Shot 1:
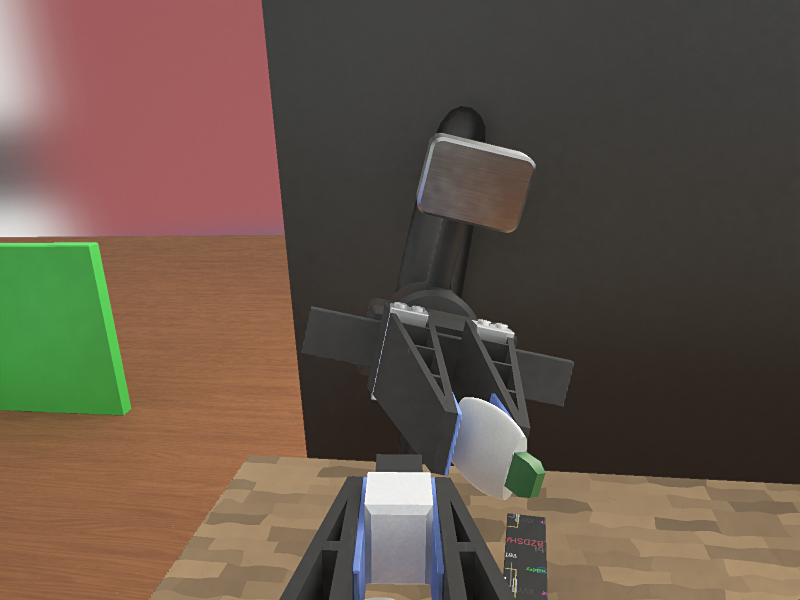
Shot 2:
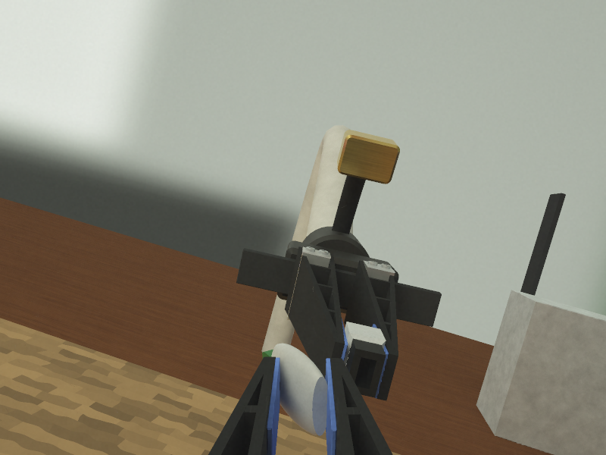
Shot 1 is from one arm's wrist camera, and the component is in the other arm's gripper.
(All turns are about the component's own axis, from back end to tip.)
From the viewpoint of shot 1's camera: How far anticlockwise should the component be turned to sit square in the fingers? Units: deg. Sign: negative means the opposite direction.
2

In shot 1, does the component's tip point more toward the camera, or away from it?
toward
